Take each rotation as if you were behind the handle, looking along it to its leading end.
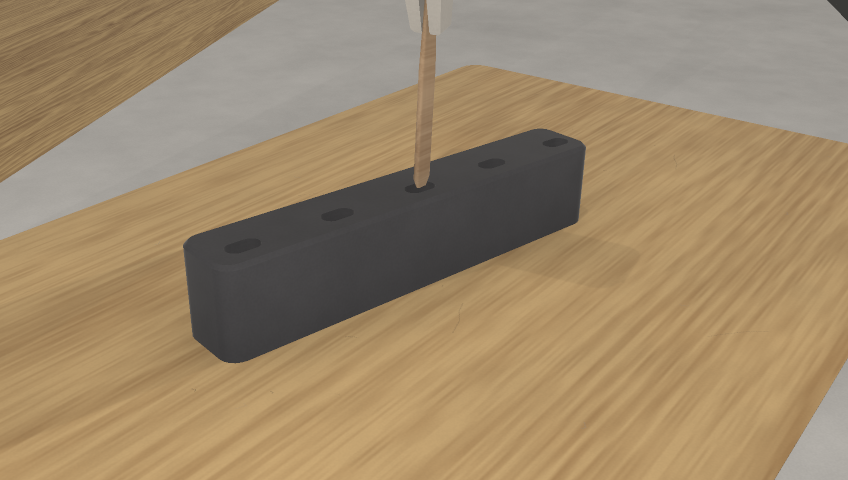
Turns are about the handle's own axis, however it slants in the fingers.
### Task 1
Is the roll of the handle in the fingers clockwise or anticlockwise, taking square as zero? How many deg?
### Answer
12.6° clockwise
